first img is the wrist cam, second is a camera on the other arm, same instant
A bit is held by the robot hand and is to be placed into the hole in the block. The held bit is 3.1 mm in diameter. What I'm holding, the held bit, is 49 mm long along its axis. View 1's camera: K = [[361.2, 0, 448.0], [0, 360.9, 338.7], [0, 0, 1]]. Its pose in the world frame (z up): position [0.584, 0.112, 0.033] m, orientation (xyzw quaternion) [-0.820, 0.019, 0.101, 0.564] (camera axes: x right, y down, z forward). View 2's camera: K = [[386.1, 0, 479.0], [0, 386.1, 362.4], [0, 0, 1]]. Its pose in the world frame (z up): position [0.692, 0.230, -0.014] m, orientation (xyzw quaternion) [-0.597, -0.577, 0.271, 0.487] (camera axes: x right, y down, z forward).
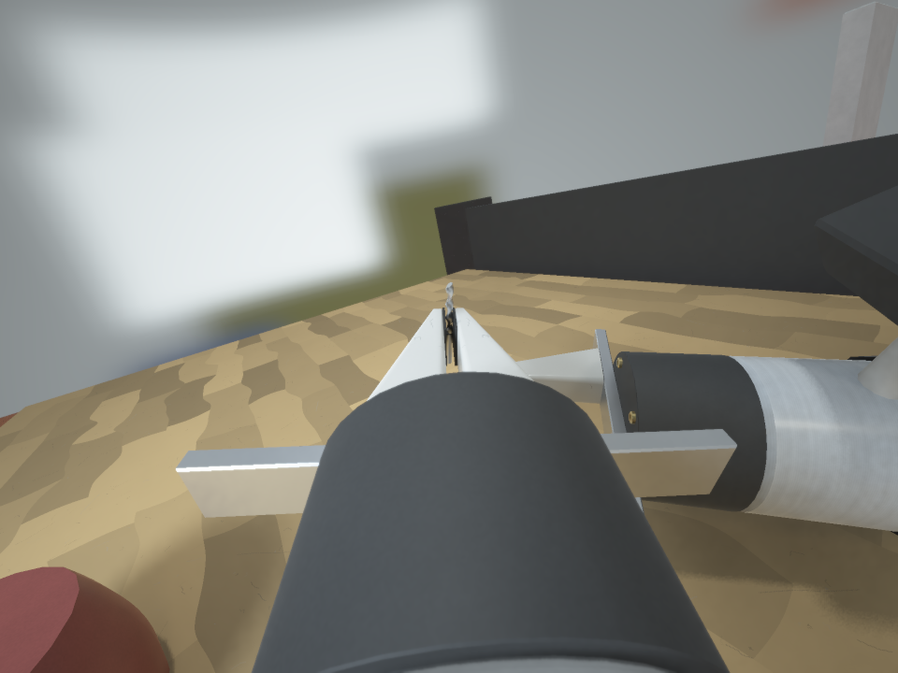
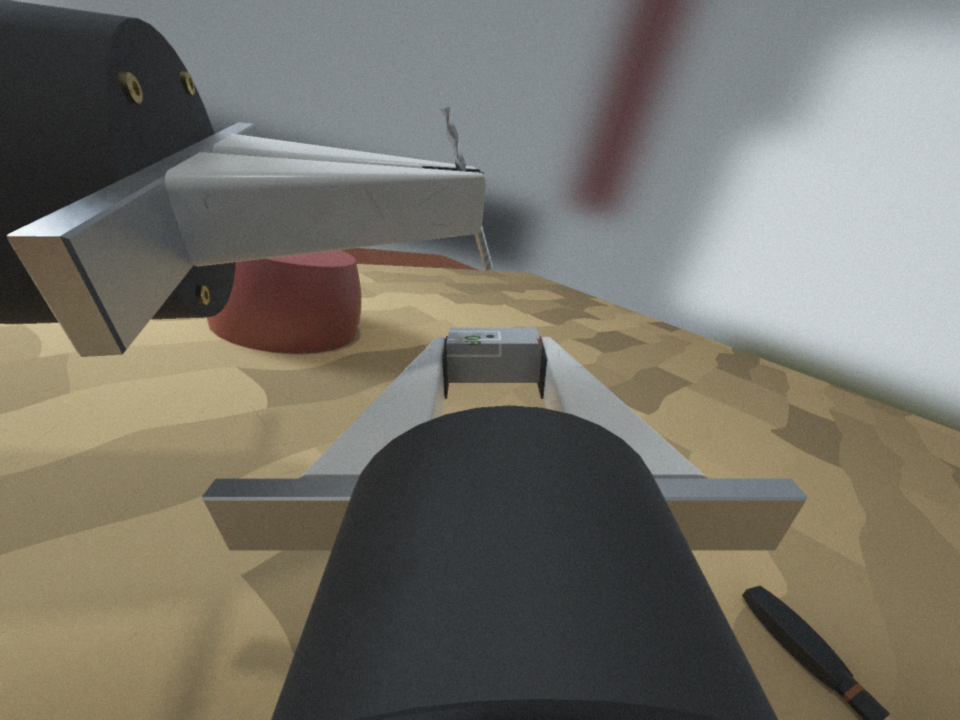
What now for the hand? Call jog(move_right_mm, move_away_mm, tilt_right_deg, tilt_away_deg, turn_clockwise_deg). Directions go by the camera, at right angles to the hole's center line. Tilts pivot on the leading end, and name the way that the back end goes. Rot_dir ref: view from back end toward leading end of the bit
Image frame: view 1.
jog(2.6, -0.2, -9, 20, 0)
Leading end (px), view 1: (448,361)
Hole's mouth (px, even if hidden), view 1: (463,397)
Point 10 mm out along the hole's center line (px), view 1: (459,383)
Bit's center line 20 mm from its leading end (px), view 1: (448,335)
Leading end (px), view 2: (488,268)
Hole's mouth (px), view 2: (490,336)
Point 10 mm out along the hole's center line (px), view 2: (490,310)
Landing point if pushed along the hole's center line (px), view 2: (488,333)
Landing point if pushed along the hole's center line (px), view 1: (458,398)

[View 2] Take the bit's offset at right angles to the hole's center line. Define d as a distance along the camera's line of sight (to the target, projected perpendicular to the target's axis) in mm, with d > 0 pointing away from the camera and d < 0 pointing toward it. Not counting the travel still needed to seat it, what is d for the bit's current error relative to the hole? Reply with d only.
2.4

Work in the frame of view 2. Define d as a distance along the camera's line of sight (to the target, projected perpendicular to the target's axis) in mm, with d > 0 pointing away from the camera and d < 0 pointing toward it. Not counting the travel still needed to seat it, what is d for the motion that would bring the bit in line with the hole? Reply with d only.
-2.4
